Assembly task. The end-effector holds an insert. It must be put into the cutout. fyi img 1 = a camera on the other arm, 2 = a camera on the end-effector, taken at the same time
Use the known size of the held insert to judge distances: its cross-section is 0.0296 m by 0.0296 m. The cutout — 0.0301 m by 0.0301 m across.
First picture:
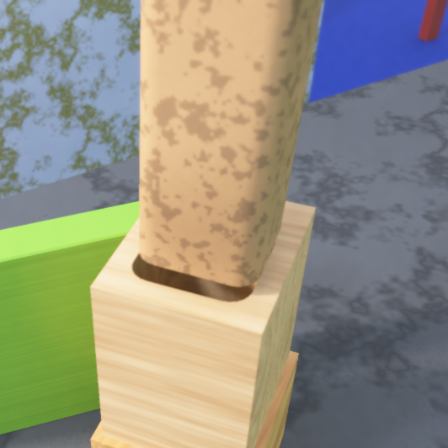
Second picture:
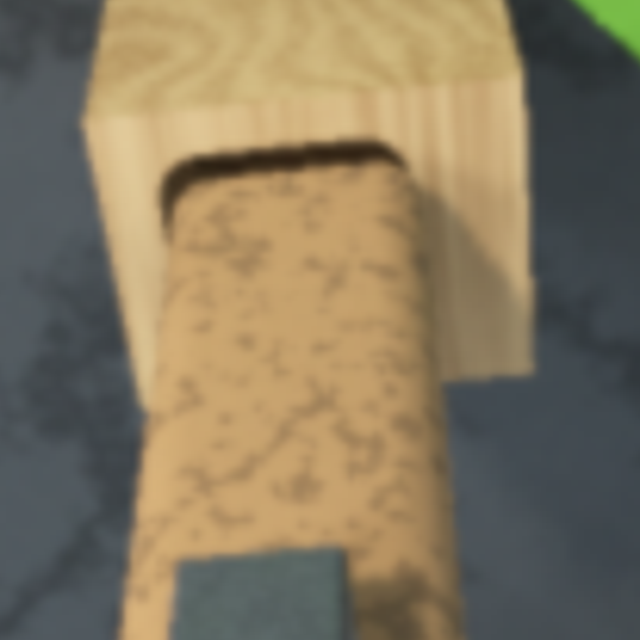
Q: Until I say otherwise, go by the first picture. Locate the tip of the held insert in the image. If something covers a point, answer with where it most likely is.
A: (211, 236)
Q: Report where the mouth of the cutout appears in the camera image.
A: (204, 252)
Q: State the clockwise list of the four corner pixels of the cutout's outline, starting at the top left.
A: (169, 206), (280, 231), (245, 307), (123, 275)
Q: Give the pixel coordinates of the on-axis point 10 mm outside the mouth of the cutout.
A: (206, 220)
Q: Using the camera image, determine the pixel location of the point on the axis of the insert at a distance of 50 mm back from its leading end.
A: (230, 39)
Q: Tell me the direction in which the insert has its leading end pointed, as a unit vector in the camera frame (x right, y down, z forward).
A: [0.02, 0.71, 0.71]
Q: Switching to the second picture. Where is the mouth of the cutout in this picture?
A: (293, 256)
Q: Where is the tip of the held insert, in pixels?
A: (308, 278)
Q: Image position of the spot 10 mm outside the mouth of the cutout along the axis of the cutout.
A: (293, 299)
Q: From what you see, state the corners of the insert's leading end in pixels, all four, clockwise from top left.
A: (165, 185), (420, 158), (441, 364), (206, 387)
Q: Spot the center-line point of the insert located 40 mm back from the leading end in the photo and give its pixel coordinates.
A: (306, 491)
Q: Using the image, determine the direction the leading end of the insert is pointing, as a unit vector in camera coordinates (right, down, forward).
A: [0.00, -0.64, 0.77]
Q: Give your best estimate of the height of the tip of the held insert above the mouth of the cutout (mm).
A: 4.0 mm
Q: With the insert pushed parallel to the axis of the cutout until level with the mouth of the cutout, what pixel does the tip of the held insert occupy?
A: (307, 261)
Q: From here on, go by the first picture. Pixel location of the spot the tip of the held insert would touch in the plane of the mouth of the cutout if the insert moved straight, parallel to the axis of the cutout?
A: (210, 249)
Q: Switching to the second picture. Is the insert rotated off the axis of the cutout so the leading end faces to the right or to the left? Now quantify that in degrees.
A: right, 1.1°
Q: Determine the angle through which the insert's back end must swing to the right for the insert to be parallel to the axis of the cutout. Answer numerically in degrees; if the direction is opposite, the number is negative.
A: +1.1
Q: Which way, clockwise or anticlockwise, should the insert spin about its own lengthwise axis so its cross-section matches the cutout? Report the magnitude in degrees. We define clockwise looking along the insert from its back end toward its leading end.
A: clockwise, 1.1°
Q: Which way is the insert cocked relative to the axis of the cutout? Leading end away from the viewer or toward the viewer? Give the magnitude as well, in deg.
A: toward, 2.1°
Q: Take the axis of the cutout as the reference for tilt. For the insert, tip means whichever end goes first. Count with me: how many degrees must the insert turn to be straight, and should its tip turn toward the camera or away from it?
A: 2.1 degrees, away from the camera.
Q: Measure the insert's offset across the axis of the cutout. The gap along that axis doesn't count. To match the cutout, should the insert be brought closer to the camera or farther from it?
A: Closer
